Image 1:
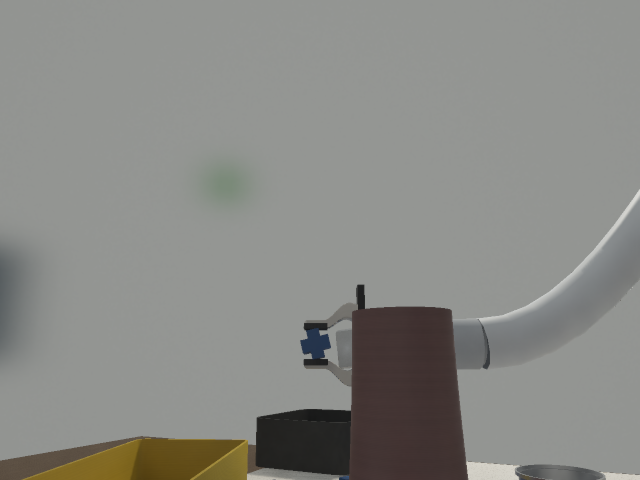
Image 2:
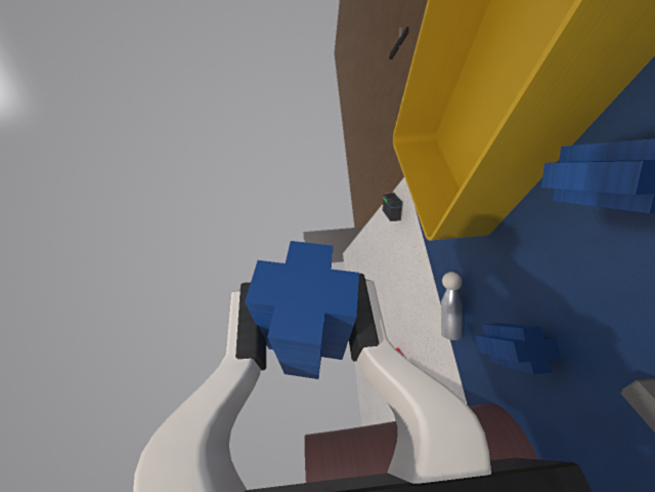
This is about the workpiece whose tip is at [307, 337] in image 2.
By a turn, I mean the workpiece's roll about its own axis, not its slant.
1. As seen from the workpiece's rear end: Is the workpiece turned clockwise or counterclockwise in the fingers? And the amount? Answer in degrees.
13.2° clockwise

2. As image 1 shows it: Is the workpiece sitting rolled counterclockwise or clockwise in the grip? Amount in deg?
13.2° counterclockwise

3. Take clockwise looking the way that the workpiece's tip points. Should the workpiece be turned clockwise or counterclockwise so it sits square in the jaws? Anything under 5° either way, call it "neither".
counterclockwise
